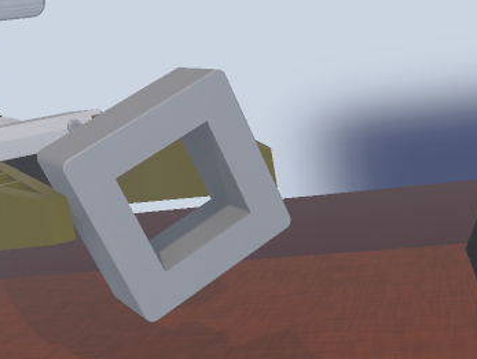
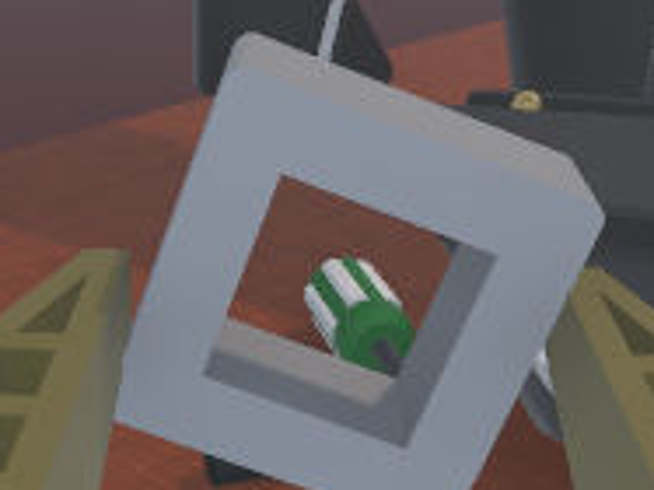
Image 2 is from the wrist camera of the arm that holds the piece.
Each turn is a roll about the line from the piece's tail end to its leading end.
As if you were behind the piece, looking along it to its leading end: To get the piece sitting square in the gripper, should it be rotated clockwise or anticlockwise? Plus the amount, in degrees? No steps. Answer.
19° anticlockwise
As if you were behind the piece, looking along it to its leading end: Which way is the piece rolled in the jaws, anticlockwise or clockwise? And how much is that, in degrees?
19° clockwise
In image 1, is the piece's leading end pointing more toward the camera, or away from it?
Toward
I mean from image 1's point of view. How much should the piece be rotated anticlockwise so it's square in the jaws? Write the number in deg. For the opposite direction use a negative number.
-19
